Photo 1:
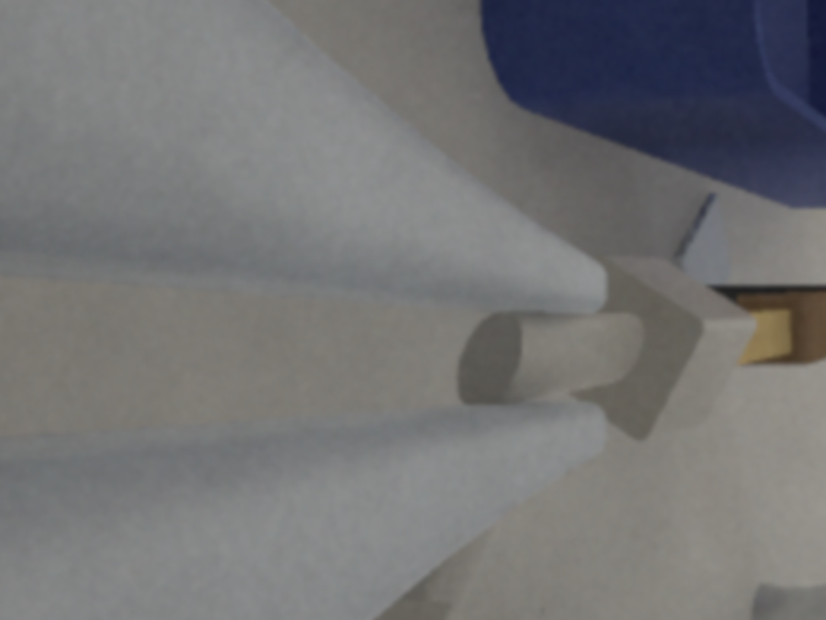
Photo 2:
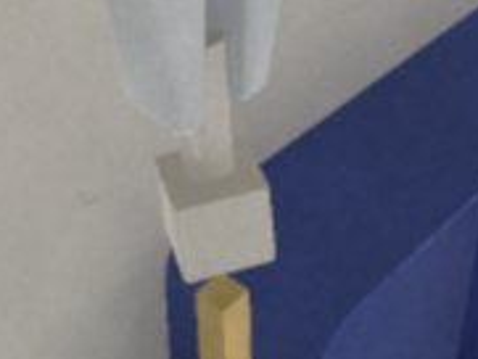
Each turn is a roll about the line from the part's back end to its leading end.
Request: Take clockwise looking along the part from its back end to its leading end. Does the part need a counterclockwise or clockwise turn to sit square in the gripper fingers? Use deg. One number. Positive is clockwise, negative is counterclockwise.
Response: -31
